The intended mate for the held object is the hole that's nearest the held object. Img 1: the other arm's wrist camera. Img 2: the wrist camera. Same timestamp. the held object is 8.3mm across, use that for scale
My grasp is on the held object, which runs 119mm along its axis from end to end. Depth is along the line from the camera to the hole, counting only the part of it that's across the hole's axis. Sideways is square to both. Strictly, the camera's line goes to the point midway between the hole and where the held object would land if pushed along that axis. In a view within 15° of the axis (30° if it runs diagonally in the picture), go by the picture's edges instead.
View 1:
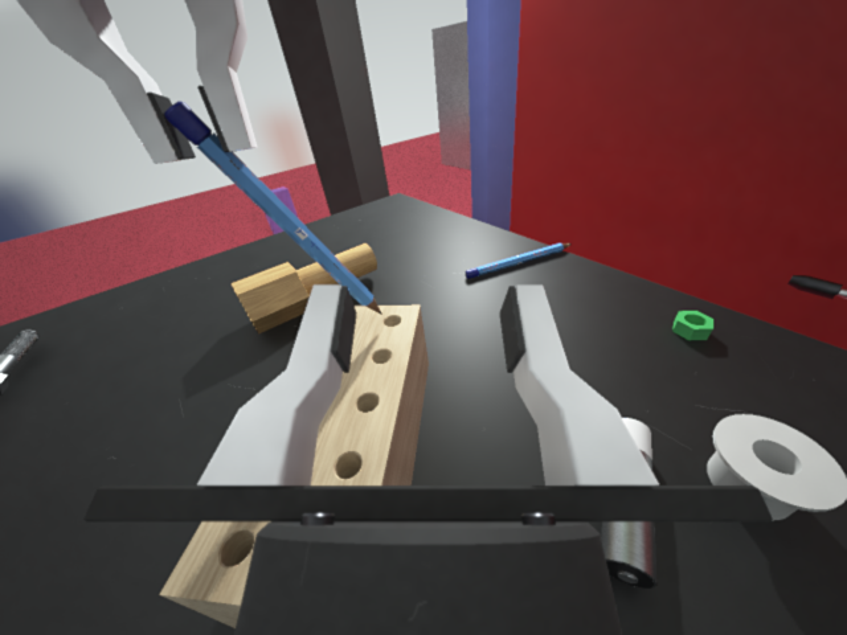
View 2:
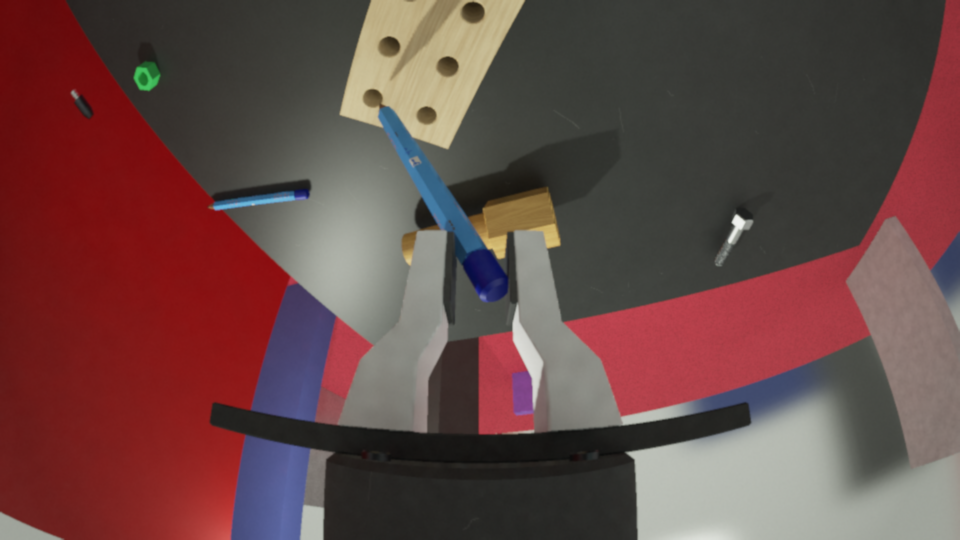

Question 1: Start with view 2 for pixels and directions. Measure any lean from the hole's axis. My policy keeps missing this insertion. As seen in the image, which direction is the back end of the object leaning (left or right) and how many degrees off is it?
Right, 20 degrees
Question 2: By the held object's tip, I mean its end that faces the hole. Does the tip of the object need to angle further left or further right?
Further right
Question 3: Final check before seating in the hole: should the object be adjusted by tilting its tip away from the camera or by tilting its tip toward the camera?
It should be adjusted by tilting its tip 16° toward the camera.
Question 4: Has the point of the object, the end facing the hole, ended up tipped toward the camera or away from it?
Away from it
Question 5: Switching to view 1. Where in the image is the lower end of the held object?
[381, 314]
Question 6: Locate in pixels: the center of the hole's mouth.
[392, 320]
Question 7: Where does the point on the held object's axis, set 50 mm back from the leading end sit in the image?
[319, 252]
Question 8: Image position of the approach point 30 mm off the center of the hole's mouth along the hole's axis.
[382, 276]
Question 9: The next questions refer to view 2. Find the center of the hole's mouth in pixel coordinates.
[372, 98]
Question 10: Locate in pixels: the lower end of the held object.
[380, 104]
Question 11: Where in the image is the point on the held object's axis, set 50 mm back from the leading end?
[409, 151]
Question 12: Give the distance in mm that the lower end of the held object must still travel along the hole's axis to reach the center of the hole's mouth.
5.7 mm
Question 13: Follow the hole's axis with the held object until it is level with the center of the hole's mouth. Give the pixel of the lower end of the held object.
[382, 99]
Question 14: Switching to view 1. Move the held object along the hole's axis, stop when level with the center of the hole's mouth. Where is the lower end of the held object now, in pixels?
[383, 322]
